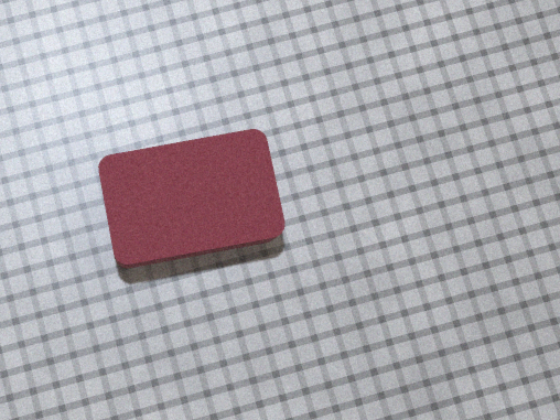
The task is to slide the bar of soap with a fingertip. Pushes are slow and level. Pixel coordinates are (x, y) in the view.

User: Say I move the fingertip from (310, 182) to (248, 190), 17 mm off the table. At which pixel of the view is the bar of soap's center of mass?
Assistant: (189, 199)

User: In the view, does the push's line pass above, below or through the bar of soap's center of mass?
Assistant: Through it

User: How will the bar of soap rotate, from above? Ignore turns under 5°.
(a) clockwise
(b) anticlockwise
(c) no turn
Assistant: c
